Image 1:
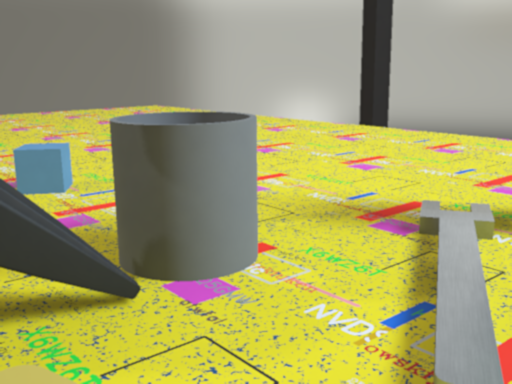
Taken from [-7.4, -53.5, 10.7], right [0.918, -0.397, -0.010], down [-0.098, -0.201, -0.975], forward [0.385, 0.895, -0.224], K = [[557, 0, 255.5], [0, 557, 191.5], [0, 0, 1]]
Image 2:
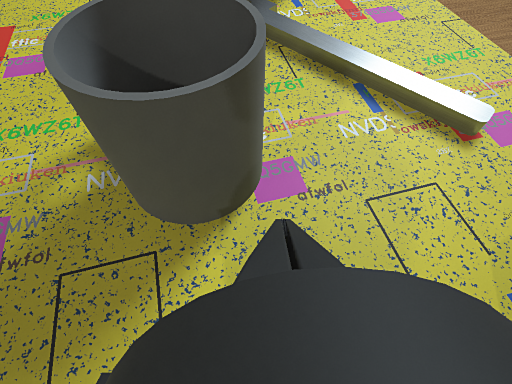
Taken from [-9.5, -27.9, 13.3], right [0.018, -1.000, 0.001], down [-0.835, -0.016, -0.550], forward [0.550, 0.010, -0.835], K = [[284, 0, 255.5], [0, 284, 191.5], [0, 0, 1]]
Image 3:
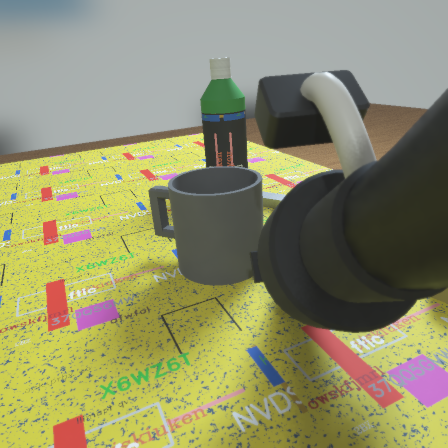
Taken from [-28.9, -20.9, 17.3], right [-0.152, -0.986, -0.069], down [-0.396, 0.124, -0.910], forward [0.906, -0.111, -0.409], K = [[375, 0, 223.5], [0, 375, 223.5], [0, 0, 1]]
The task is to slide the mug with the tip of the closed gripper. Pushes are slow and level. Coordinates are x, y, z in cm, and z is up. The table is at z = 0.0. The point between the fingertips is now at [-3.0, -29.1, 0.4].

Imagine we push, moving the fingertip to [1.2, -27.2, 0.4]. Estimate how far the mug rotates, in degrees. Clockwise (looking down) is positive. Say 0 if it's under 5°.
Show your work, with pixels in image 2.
The push goes from [282, 223] to [247, 159].
In image 2, it goes mostly up.
The center of mass is at [176, 118]. Projected to the push's height, it's at [187, 156].
The push's line passes right of the center of mass.
Pushing up, right of the center of mass, turns it counterclockwise.
Answer: -14

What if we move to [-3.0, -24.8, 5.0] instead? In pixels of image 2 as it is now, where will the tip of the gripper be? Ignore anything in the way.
[175, 165]

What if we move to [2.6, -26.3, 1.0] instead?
[232, 134]

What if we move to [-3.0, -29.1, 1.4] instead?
[284, 214]

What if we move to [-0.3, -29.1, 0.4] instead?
[280, 180]
